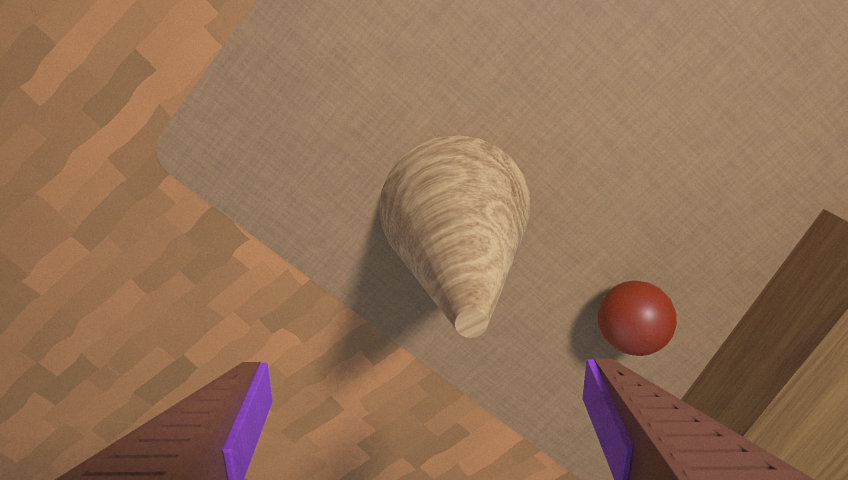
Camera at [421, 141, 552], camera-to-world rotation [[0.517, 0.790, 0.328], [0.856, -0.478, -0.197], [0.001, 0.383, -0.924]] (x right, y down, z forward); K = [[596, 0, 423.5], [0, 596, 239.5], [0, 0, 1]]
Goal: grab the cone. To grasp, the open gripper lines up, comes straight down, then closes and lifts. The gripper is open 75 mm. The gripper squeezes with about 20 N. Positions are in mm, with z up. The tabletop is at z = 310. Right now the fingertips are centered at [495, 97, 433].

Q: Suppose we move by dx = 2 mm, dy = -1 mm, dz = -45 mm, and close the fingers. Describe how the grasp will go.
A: It's held firmly, and lifts cleanly.

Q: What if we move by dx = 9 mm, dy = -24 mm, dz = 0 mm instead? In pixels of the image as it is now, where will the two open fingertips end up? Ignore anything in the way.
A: [216, 447] and [514, 444]

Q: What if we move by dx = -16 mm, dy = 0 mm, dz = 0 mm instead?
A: [227, 330] and [553, 327]
